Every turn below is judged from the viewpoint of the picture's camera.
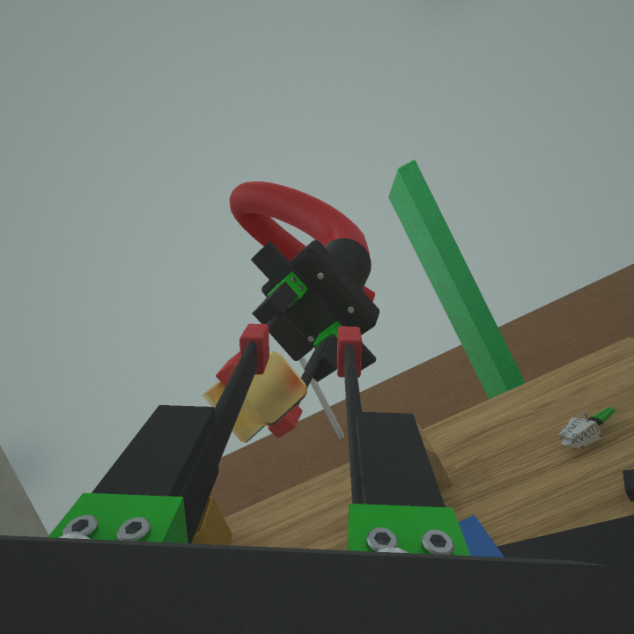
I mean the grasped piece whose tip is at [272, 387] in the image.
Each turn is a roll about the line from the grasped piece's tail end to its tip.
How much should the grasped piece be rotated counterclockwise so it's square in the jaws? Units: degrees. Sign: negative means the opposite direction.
+6
